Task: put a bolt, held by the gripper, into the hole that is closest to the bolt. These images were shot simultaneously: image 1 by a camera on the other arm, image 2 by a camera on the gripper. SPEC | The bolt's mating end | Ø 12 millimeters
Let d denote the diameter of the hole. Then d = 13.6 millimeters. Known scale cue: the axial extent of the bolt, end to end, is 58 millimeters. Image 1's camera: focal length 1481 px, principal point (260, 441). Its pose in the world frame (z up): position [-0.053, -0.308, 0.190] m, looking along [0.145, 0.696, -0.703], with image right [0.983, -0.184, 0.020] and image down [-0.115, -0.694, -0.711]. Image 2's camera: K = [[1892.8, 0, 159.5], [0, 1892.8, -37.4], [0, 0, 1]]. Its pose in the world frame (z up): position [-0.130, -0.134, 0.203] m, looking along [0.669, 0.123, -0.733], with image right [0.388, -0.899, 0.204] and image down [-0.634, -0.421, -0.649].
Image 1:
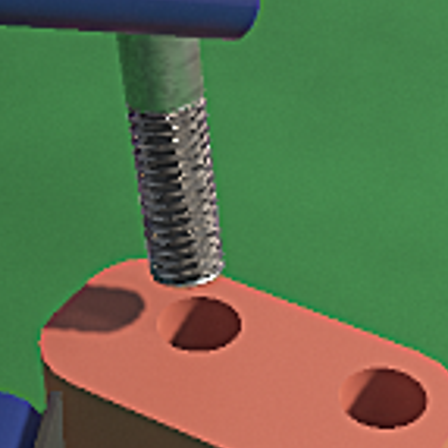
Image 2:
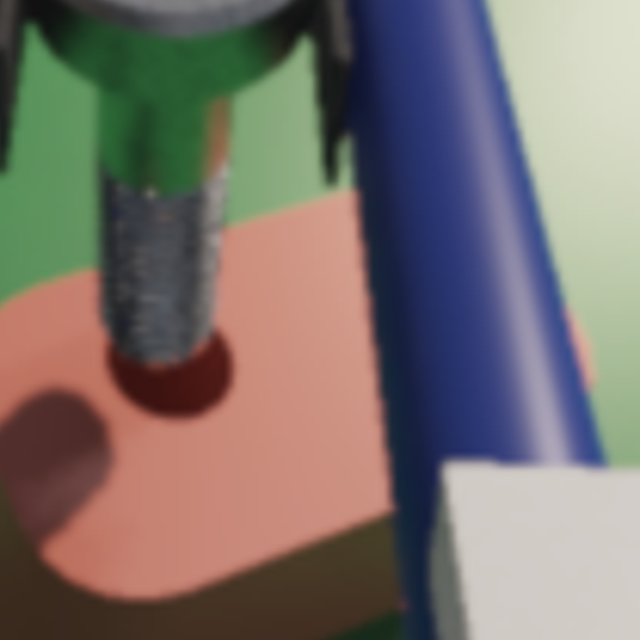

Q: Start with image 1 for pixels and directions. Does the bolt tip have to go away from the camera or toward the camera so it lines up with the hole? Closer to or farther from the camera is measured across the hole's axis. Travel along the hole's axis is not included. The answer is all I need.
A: toward

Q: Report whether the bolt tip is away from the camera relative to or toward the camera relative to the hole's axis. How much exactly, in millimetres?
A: away, 2.7 mm

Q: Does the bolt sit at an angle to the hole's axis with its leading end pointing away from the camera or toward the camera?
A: toward
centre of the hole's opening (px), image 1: (199, 323)
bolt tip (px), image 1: (187, 271)
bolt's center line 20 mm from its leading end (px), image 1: (172, 153)
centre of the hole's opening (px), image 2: (170, 360)
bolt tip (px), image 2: (156, 314)
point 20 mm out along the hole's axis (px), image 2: (214, 254)
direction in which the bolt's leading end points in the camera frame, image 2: [-0.02, 0.66, 0.75]
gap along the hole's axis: 8.5 mm
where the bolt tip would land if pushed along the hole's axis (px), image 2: (139, 357)
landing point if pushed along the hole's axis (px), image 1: (188, 313)
